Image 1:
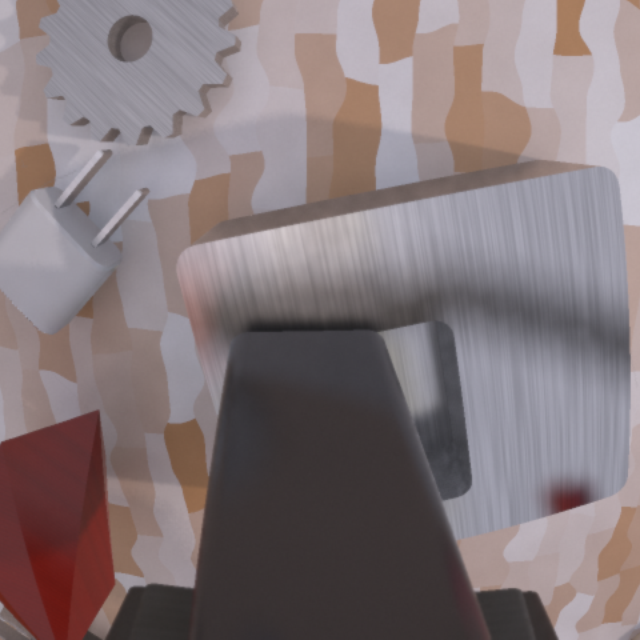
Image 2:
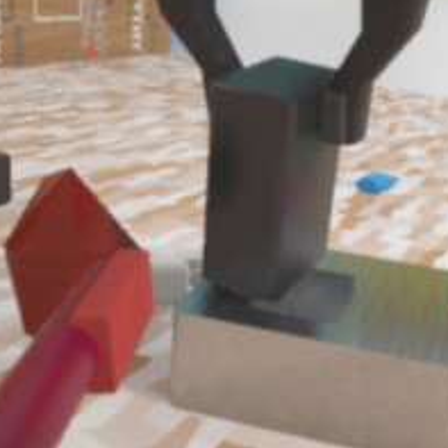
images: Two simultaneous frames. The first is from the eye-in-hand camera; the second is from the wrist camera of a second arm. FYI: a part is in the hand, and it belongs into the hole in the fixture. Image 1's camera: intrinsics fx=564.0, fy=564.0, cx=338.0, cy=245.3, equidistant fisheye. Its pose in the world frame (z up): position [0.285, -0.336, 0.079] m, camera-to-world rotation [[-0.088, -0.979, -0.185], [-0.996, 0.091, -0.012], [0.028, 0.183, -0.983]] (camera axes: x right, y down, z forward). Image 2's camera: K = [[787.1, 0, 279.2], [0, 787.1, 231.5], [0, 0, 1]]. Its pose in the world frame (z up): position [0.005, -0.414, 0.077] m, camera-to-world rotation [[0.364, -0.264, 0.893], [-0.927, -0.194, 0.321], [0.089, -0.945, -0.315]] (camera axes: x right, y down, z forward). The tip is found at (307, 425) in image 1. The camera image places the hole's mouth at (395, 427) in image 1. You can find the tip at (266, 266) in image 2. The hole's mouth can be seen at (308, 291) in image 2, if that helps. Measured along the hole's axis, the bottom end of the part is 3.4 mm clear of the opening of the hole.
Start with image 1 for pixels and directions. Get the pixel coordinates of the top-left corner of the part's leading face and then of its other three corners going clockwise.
(232, 333), (381, 331), (370, 496), (245, 500)
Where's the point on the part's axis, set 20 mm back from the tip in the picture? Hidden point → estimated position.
(313, 496)
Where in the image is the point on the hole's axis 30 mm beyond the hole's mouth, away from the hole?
(418, 520)
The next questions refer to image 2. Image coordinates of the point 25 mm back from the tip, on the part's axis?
(272, 197)
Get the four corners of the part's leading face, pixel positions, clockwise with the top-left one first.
(199, 278), (260, 233), (326, 254), (272, 304)
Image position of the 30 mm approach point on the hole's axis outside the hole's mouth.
(318, 201)
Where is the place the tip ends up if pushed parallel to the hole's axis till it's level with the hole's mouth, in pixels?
(265, 275)
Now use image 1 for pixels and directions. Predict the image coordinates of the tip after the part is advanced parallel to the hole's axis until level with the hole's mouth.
(308, 416)
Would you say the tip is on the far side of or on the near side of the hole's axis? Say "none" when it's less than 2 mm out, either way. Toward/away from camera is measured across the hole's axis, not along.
near side
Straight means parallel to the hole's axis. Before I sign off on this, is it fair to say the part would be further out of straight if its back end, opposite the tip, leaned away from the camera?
Yes
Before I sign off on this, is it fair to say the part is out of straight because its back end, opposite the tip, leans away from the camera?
Yes
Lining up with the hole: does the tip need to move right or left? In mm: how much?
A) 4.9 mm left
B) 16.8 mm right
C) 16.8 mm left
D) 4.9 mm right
B
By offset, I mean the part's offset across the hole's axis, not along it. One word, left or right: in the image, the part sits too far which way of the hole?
left
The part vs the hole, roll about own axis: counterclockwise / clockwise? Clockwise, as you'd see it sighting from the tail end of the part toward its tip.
clockwise
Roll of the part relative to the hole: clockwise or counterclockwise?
clockwise
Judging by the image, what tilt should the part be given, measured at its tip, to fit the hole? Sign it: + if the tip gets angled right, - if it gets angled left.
3°
